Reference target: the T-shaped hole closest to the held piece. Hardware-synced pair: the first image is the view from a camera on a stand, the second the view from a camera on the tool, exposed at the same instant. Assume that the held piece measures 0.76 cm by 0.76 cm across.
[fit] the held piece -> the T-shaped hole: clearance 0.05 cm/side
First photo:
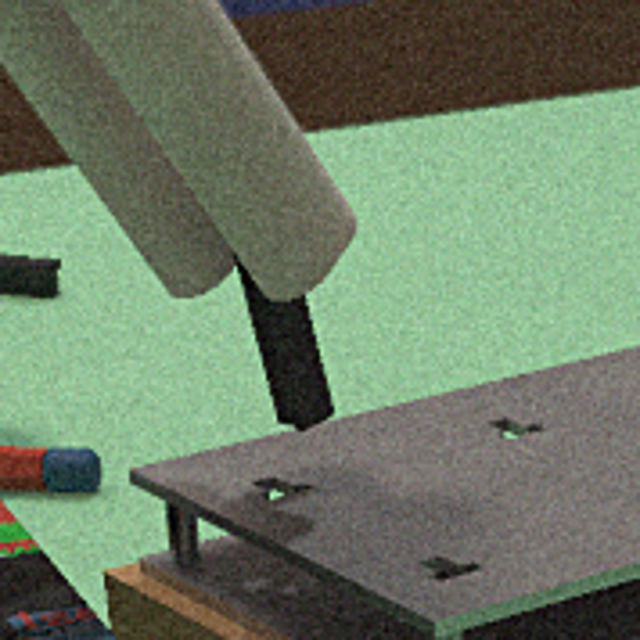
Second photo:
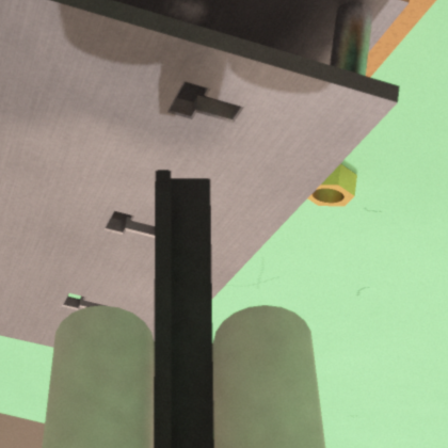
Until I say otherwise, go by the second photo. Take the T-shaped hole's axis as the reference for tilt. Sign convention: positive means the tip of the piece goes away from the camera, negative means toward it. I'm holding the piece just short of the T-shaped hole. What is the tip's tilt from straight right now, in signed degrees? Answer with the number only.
5

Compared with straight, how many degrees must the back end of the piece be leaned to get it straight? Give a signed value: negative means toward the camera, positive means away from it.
+5°

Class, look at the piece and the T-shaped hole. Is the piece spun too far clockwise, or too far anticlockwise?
anticlockwise

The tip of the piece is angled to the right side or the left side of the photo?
It is angled to the left side.

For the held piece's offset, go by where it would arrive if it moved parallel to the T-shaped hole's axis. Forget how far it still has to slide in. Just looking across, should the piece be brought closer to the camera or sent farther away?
closer

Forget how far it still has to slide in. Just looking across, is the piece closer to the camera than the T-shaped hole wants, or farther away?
farther away

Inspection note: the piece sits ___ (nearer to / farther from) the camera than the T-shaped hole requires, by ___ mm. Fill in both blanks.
Farther from, 5.2 mm

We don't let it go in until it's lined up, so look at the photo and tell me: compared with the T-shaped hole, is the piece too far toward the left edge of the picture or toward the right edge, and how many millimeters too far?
Toward the left edge, 1.6 mm
